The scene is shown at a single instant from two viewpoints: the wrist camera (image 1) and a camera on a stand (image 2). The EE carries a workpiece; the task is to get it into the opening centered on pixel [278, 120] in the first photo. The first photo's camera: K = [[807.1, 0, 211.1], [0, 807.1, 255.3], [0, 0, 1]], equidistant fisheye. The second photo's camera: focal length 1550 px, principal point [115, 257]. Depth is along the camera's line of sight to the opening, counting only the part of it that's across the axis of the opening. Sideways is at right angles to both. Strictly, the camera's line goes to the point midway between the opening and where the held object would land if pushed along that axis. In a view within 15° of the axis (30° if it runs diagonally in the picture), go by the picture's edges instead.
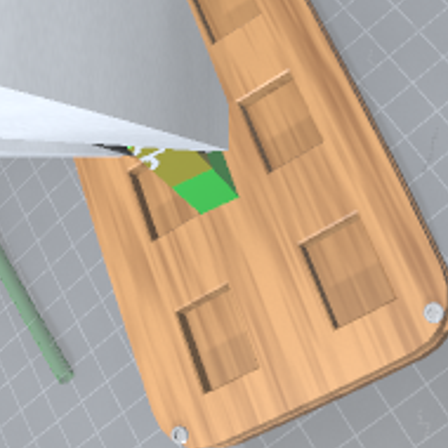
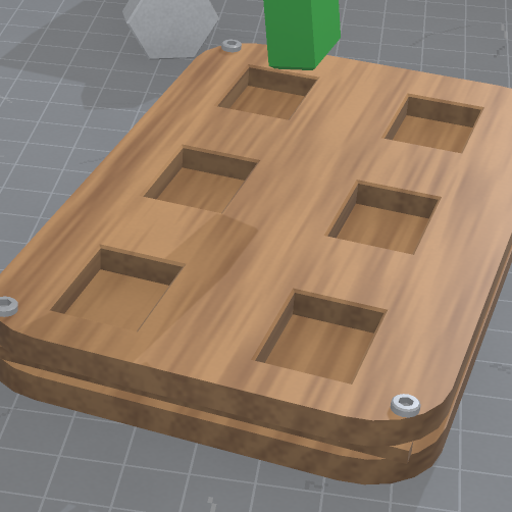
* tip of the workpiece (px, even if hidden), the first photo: [210, 176]
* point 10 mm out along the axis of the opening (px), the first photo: [261, 105]
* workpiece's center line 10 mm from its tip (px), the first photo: [194, 159]
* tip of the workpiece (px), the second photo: [305, 56]
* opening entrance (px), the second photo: [201, 177]
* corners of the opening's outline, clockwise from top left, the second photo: [183, 145], [257, 160], [220, 211], [142, 195]
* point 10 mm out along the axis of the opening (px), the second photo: [203, 130]
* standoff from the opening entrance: 21.2 mm
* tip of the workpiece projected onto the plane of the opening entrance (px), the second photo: [296, 156]
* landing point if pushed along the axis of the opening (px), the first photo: [253, 202]
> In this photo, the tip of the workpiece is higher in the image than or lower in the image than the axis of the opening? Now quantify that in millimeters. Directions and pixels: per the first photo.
19.8 mm lower
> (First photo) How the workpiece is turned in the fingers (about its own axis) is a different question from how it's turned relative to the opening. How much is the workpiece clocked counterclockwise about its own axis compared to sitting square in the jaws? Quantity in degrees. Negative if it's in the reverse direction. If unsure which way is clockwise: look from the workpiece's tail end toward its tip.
24
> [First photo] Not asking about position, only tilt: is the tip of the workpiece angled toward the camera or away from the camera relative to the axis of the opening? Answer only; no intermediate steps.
away
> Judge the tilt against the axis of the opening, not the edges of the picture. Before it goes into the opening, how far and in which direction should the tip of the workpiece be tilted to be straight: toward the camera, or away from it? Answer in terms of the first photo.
4° toward the camera
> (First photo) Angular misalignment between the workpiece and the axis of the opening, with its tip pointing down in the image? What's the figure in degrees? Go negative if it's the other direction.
8
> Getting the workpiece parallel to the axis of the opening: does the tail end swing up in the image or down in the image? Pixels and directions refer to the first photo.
down
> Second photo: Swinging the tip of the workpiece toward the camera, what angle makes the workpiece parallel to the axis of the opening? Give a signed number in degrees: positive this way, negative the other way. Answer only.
-3
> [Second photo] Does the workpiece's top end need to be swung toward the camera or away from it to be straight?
The top end needs to be swung toward the camera.
